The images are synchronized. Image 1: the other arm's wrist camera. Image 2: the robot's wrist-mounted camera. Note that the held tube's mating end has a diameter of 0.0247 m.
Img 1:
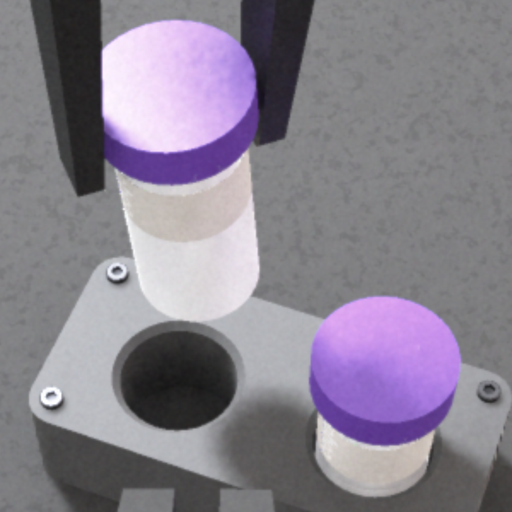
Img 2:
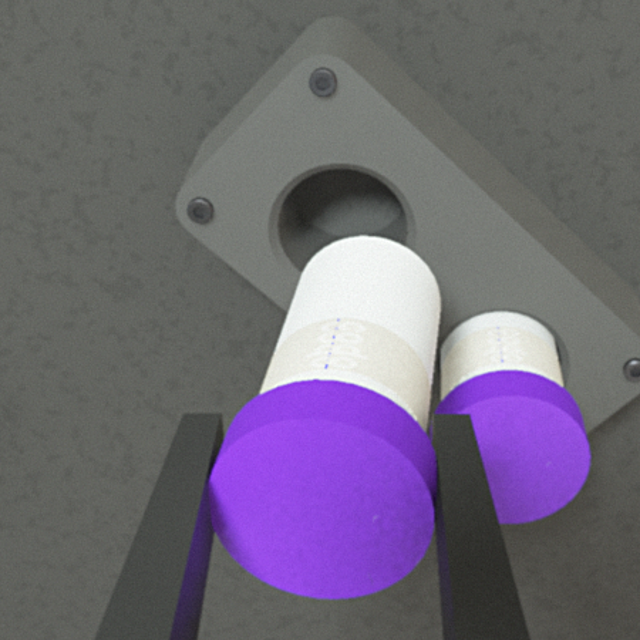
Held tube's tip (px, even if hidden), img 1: (199, 273)
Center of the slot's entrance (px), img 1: (178, 375)
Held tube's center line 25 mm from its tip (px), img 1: (188, 199)
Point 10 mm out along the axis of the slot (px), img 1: (177, 350)
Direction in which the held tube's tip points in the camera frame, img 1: [0.05, 0.50, 0.86]
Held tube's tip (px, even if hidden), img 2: (369, 299)
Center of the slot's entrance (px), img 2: (342, 233)
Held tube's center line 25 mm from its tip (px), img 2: (351, 376)
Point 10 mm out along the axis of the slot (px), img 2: (338, 255)
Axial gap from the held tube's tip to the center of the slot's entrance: 31.6 mm
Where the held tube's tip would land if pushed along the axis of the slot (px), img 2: (375, 222)
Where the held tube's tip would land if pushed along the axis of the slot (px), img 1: (202, 357)

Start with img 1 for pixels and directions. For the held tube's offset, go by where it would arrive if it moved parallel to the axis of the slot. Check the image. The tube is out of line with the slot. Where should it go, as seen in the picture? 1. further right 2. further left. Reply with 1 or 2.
2

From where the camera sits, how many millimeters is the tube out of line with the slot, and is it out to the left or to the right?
5.5 mm, to the right

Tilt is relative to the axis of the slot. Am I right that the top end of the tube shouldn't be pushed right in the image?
No

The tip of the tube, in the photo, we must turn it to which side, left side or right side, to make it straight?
left

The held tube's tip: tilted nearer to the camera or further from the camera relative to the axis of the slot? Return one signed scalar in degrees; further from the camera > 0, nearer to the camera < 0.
1

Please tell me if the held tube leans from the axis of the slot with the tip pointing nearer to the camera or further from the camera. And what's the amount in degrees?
Further, 1°

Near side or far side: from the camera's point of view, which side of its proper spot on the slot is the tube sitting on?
Far side
